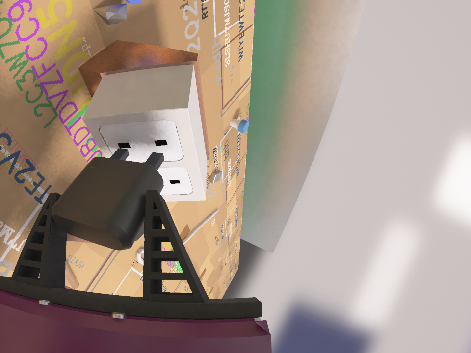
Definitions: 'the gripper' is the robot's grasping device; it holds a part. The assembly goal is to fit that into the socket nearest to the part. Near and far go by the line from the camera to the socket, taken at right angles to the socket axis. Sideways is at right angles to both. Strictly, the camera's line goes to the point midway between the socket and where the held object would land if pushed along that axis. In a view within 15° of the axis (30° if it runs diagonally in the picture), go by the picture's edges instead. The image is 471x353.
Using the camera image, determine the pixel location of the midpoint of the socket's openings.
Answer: (142, 144)

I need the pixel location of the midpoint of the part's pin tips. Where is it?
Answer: (140, 153)

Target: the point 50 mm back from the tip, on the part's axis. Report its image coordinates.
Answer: (91, 223)

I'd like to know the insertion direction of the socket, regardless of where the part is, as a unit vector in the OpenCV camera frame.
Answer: [-0.04, -0.84, 0.55]

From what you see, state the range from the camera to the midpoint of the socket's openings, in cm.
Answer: 14.5 cm

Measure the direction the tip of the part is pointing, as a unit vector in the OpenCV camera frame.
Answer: [0.19, -0.64, 0.74]

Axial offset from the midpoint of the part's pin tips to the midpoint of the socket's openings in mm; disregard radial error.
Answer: 5 mm

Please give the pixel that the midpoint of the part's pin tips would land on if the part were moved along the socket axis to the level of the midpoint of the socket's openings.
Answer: (142, 145)

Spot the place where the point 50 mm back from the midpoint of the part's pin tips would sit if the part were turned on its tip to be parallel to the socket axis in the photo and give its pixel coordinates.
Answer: (125, 241)

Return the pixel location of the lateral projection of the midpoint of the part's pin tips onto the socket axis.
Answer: (140, 151)

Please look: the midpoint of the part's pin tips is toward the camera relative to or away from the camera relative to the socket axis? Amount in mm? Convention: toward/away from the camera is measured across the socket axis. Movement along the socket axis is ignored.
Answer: away, 1 mm

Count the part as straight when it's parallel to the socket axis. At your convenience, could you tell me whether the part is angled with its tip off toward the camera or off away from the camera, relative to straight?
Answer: Away

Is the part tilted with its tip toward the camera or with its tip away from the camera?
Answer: It's tilted 8.8° with its tip away from the camera.

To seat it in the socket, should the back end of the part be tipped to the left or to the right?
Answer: right

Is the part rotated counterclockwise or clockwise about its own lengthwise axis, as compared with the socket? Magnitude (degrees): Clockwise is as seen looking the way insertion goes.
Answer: 0.0 deg
